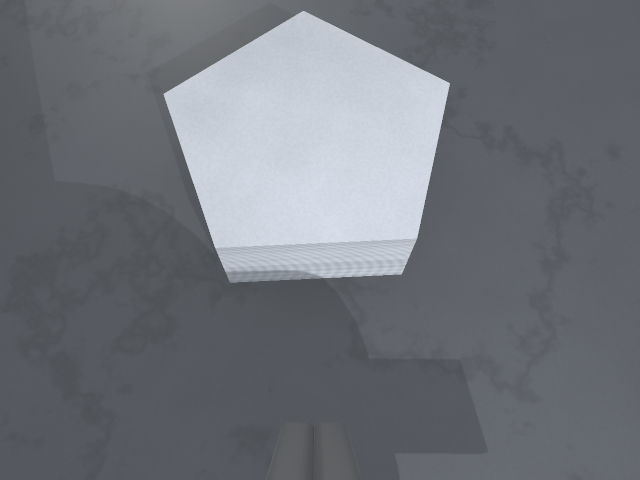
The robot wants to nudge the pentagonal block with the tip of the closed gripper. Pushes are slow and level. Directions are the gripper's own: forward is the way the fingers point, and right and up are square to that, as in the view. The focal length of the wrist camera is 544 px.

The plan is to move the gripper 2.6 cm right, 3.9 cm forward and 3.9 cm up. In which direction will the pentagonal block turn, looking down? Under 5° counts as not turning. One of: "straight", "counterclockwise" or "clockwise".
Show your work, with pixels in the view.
The push goes from [314, 436] to [421, 201].
In the view, it goes mostly up.
The center of mass is at [310, 153].
The push's line passes right of the center of mass.
Pushing up, right of the center of mass, turns it counterclockwise.
Answer: counterclockwise

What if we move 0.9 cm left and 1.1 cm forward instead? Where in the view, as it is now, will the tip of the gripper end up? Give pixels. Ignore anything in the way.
[274, 401]

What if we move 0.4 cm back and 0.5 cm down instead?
[313, 471]

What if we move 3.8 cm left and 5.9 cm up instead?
[90, 154]
